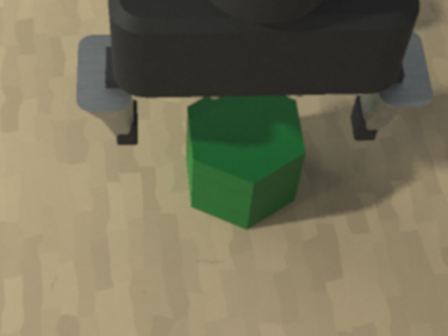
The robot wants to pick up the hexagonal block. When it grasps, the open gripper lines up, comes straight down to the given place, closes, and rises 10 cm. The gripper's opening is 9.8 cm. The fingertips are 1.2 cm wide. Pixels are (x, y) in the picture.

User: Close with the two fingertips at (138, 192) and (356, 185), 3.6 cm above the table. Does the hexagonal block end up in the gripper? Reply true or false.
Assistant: false
